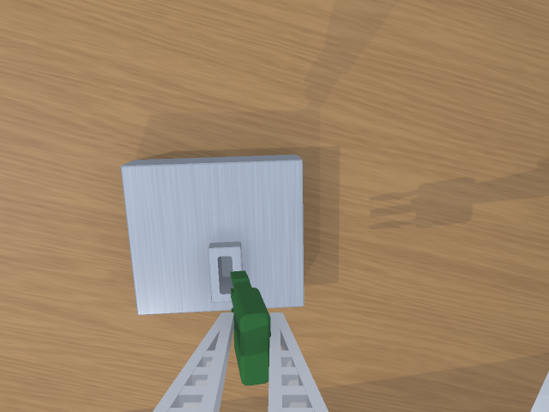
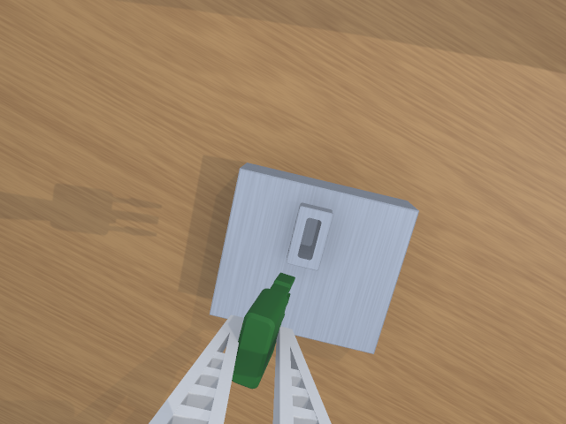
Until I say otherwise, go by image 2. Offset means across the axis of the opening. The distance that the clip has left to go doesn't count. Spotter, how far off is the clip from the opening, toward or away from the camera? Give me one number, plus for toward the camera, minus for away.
-10 mm
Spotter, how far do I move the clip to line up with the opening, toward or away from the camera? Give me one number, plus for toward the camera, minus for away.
+10 mm
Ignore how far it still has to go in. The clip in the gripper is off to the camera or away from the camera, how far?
Away from the camera, 10 mm.
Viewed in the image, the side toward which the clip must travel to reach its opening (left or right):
Right
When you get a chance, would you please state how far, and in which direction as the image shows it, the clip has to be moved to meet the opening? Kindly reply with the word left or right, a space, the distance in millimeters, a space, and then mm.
right 10 mm
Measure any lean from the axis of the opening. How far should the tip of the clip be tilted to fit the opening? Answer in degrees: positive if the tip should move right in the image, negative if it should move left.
-9°
